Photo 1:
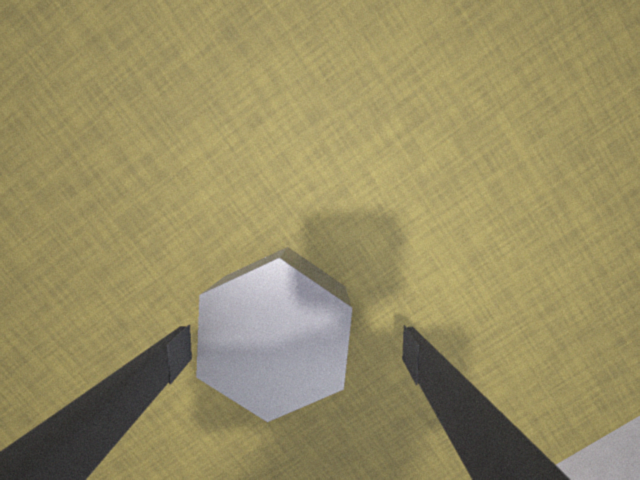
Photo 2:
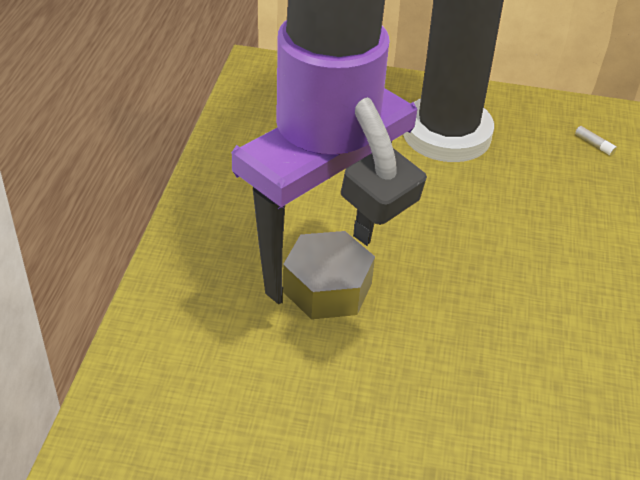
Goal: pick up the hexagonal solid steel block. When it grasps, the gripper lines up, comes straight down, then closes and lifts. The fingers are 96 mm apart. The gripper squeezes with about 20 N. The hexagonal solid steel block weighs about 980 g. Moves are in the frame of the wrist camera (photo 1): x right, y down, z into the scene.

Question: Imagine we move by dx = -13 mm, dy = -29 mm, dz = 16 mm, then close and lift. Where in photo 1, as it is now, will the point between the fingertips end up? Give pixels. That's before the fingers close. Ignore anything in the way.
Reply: (273, 274)

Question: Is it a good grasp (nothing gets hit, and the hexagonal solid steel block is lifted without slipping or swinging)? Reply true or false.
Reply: false
